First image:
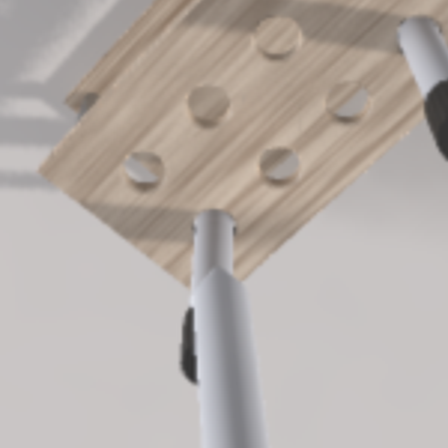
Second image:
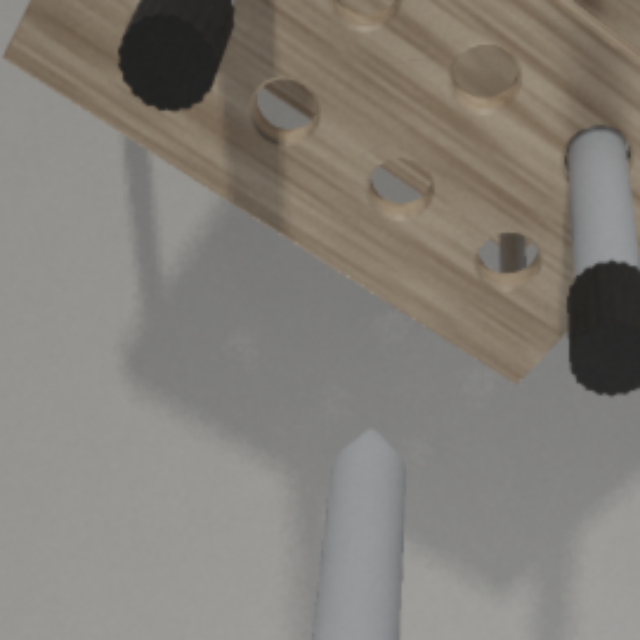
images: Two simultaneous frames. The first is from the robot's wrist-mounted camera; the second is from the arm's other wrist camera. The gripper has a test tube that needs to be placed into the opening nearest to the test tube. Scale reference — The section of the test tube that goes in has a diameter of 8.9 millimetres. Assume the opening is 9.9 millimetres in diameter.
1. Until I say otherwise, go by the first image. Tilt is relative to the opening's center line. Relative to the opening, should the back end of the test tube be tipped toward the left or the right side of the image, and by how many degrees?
Toward the left side, 4 degrees

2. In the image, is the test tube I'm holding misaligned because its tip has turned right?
No

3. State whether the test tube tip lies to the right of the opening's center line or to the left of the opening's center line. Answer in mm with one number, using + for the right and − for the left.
3

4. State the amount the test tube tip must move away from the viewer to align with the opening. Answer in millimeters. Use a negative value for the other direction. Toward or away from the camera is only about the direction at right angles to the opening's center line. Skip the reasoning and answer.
-1

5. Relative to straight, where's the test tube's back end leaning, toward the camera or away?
It's leaning away from the camera.

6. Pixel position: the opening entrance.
(208, 107)

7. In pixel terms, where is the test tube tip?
(218, 271)

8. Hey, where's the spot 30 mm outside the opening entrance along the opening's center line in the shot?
(204, 163)

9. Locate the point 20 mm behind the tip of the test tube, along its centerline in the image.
(225, 344)

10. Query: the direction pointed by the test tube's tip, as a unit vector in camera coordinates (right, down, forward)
[-0.05, -0.64, 0.77]

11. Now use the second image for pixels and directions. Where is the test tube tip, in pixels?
(371, 437)

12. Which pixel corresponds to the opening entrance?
(399, 189)

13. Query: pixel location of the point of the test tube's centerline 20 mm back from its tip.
(363, 534)

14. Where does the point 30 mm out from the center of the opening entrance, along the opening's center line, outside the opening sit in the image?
(387, 288)

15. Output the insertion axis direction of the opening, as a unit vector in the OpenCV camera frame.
[0.11, -0.70, 0.70]

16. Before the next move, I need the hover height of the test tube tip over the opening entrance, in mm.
70 mm

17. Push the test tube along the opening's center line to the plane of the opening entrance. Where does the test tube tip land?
(404, 168)

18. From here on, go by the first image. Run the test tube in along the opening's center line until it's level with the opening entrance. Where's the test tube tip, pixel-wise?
(223, 111)

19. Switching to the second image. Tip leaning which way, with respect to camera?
Away from the camera.

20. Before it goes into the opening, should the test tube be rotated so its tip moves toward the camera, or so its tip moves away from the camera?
It should be rotated so its tip moves toward the camera.

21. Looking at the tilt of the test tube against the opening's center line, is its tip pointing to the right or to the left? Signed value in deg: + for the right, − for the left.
-1

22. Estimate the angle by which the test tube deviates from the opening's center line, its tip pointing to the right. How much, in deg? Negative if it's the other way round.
-1
